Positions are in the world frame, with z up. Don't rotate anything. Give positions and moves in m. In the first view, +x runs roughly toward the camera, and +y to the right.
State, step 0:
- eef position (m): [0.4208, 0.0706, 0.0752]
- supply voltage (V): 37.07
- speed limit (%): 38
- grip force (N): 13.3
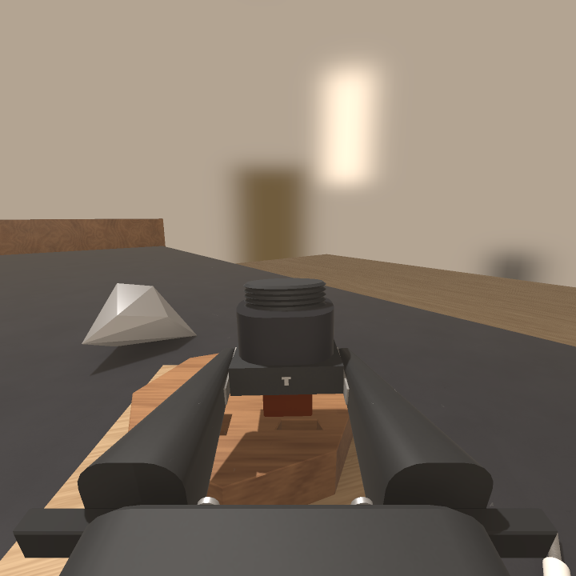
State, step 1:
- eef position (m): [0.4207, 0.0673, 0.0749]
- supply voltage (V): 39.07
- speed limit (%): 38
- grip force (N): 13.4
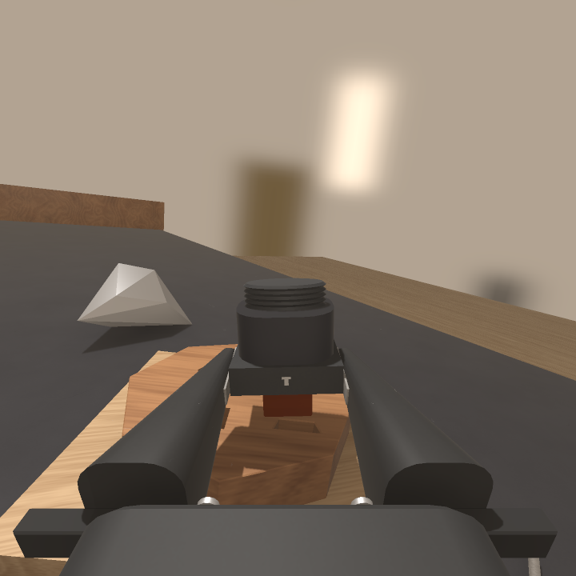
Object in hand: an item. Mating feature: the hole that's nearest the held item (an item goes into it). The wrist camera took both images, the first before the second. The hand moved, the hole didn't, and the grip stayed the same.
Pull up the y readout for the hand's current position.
0.0673 m

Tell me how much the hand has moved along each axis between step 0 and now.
[-0.0001, -0.0033, -0.0003]
